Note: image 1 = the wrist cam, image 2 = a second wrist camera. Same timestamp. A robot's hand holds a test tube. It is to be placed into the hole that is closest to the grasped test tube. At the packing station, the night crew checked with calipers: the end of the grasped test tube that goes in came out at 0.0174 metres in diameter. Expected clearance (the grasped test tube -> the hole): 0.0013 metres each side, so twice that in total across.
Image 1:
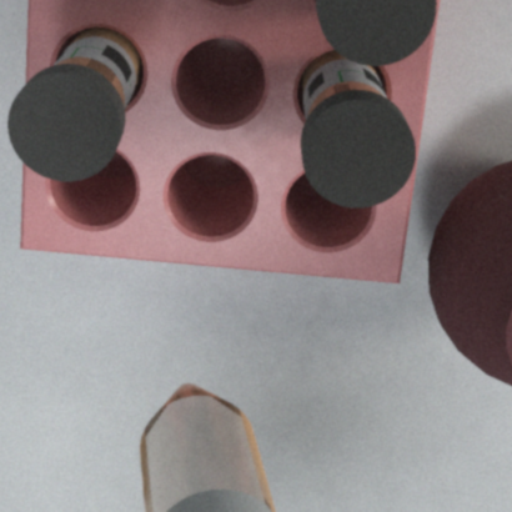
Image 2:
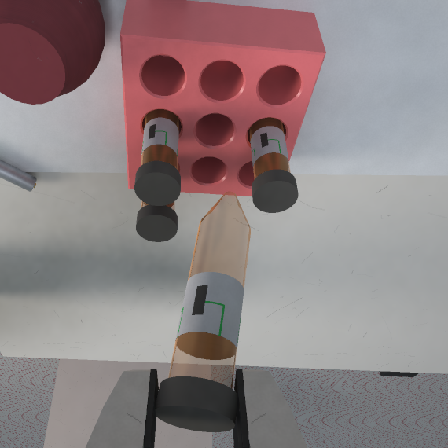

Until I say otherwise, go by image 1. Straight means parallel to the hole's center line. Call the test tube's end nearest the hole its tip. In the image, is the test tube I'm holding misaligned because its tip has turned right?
No

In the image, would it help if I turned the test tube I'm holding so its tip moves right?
Yes

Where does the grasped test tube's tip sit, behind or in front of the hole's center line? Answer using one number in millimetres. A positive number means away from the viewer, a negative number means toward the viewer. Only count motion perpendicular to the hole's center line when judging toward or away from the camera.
+6

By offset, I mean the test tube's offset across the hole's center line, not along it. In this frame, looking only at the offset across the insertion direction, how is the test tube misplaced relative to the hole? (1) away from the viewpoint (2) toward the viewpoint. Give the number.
1

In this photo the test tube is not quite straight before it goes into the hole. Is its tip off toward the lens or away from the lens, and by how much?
Away from the lens, 2°
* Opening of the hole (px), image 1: (210, 197)
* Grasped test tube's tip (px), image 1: (188, 394)
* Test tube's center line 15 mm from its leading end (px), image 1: (197, 445)
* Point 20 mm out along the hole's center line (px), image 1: (206, 229)
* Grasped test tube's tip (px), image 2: (230, 195)
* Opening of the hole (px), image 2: (222, 82)
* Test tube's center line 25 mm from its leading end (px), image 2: (221, 251)
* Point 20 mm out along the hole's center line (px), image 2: (223, 109)
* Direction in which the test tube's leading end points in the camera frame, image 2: [0.16, -0.83, 0.54]
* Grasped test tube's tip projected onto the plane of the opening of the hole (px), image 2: (222, 70)
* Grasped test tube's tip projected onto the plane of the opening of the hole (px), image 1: (210, 221)
